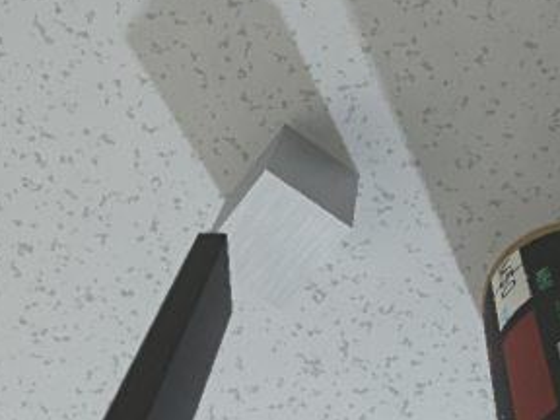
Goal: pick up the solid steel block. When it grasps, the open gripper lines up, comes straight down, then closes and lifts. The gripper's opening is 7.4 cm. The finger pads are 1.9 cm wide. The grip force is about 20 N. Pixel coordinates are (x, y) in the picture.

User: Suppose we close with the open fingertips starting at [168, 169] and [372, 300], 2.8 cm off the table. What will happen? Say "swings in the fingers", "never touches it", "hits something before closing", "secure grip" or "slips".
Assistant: secure grip
